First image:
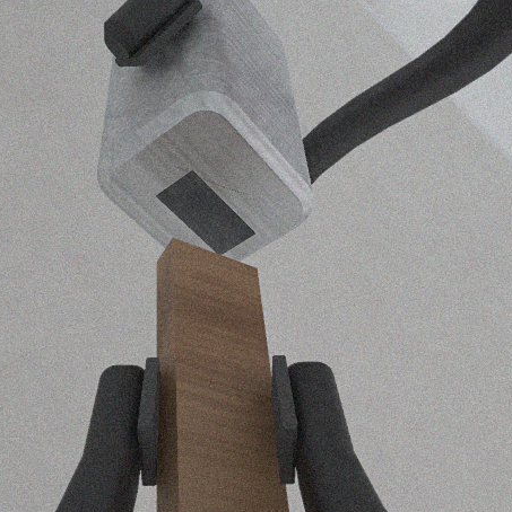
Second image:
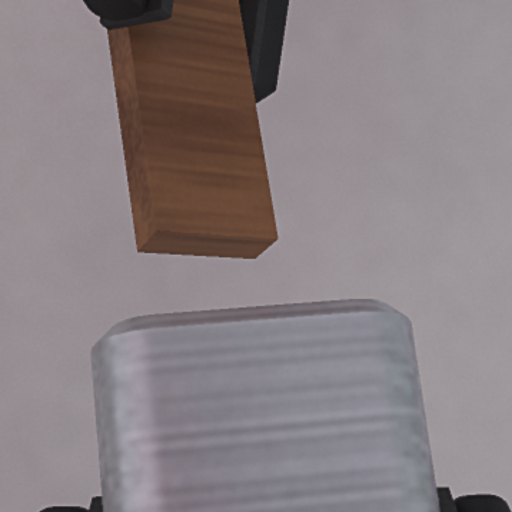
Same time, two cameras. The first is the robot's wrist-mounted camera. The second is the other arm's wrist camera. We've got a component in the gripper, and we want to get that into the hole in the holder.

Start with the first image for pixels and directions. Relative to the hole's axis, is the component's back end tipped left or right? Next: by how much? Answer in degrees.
Right, 1°
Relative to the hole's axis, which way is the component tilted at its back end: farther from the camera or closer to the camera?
Farther
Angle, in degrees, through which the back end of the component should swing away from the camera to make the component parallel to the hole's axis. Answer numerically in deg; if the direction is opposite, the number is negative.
-2
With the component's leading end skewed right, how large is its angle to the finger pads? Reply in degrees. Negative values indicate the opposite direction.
-2
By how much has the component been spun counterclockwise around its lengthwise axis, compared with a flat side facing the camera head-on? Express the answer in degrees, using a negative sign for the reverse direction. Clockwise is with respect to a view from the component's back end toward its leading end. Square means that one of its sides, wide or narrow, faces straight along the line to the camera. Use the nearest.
-31
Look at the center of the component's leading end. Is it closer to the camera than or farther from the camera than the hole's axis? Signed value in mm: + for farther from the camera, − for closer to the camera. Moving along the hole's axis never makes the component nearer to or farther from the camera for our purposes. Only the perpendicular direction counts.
0.2
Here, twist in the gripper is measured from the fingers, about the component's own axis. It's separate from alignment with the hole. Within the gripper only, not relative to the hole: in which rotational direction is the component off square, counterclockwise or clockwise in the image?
Clockwise
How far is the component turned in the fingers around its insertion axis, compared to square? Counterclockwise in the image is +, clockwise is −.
-29°
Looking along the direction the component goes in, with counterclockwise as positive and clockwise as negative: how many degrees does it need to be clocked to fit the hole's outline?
-23°
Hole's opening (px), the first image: [206, 215]
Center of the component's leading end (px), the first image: [207, 265]
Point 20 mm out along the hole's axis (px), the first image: [209, 299]
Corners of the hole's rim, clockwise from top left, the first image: [155, 195], [192, 169], [256, 233], [219, 256]
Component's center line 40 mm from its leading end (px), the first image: [222, 495]
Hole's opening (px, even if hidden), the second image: [220, 350]
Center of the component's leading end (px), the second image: [208, 245]
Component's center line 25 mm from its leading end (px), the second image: [178, 44]
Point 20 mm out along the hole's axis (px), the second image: [202, 179]
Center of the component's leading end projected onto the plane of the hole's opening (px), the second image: [220, 351]
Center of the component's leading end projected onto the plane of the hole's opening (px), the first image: [205, 216]
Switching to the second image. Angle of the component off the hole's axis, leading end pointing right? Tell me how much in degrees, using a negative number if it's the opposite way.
2
